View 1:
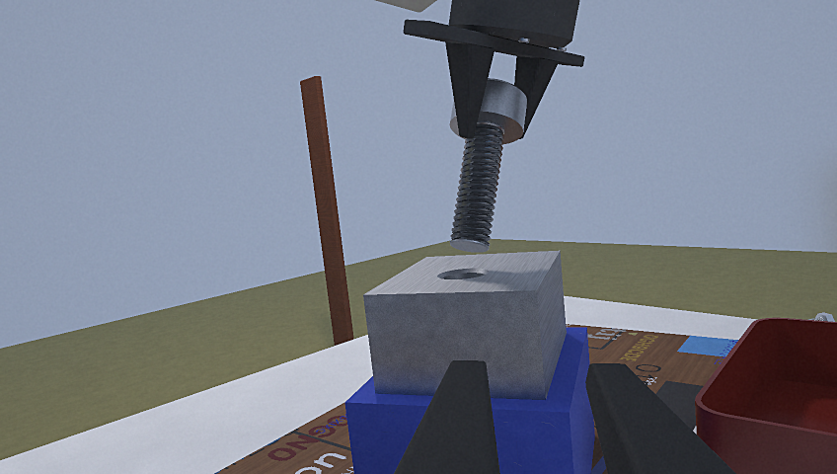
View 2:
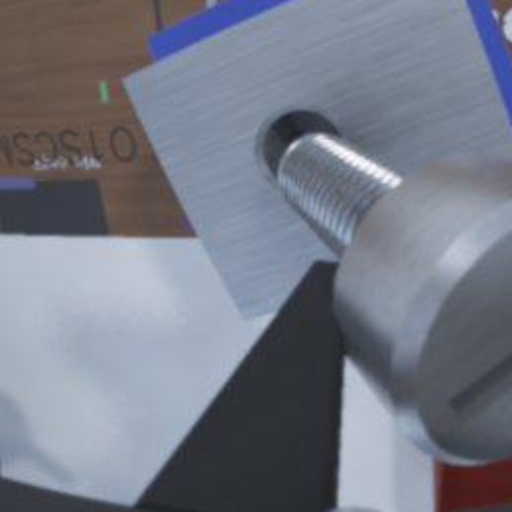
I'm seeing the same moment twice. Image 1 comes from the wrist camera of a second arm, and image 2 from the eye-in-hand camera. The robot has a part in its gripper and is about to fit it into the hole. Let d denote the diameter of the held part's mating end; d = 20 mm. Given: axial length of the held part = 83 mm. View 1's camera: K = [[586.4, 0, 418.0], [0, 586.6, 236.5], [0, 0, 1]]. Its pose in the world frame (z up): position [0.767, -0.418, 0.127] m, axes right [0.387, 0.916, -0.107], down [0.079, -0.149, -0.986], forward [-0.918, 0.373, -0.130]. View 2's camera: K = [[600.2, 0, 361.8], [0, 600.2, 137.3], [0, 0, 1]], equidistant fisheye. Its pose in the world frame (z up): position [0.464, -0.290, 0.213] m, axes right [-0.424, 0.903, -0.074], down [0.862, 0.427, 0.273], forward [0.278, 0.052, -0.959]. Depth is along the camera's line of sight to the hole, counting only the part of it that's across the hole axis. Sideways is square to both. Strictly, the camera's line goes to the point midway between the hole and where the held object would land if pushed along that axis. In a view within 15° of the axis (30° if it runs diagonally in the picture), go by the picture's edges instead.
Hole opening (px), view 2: [302, 152]
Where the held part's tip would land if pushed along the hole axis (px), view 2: [323, 157]
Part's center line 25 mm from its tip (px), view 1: [476, 199]
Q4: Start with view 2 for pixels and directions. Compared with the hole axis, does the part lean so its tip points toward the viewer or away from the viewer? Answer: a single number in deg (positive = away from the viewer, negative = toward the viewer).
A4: +16
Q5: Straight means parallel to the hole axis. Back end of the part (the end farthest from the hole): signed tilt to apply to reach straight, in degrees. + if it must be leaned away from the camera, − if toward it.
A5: 16°
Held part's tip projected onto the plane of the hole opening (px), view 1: [471, 271]
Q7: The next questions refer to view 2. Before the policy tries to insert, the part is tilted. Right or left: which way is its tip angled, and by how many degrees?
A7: Left, 22 degrees
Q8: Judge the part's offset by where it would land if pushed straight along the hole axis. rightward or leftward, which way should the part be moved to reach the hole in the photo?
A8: leftward
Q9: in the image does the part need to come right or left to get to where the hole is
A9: left
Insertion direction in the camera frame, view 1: [0.11, 0.99, 0.13]
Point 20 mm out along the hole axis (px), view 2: [287, 179]
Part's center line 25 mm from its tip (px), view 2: [356, 204]
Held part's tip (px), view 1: [469, 247]
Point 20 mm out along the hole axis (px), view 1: [459, 233]
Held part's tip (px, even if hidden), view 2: [316, 173]
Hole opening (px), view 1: [463, 273]
